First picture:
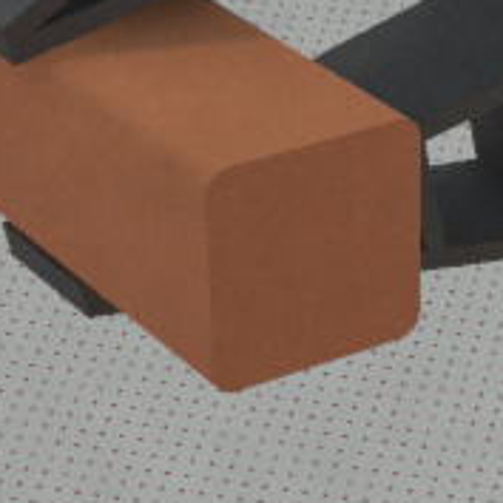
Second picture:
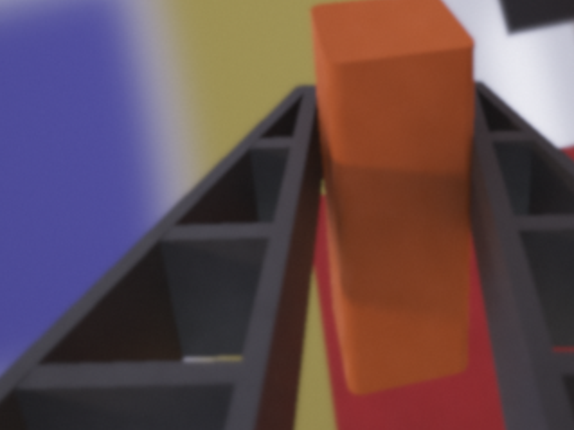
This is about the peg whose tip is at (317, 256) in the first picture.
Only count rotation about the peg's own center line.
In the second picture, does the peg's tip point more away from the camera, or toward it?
Away
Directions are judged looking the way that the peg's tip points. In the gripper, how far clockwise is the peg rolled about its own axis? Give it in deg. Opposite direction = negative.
-12
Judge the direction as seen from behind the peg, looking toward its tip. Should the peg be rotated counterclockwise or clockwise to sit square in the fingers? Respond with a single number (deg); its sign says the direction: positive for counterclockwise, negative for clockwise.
-12
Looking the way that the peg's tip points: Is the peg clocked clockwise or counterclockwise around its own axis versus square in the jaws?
Counterclockwise
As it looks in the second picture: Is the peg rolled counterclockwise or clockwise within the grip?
Counterclockwise
